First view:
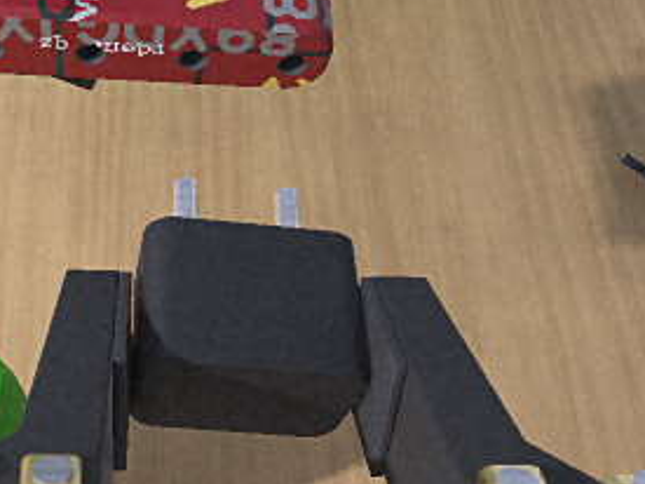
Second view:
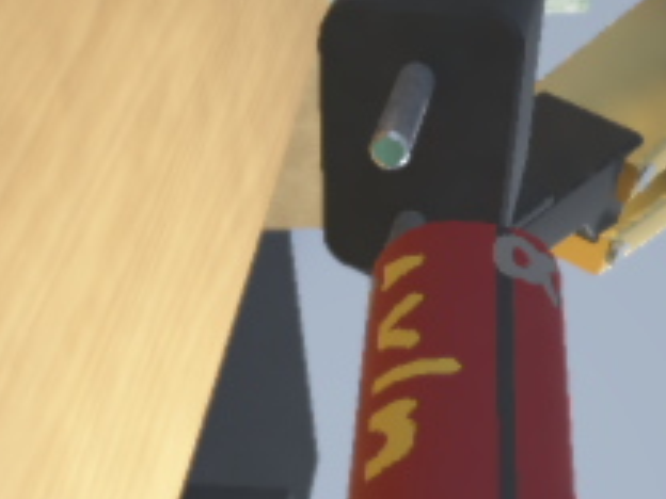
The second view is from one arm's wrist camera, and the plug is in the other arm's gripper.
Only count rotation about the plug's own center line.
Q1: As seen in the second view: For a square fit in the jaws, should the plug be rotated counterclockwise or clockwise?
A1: Clockwise
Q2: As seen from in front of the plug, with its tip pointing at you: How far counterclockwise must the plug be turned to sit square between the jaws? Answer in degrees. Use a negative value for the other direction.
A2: -7
